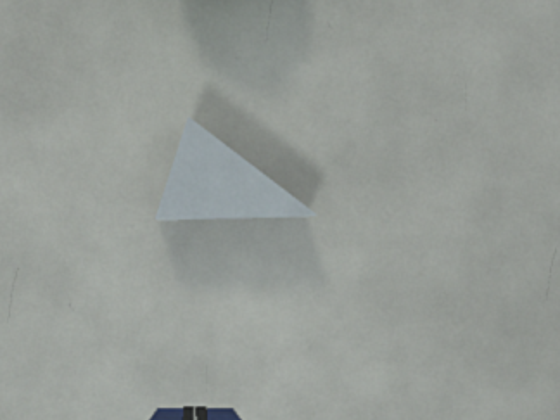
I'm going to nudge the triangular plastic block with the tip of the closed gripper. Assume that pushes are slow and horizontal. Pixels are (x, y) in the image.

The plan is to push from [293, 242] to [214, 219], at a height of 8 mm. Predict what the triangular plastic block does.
It slides along with almost no turn.
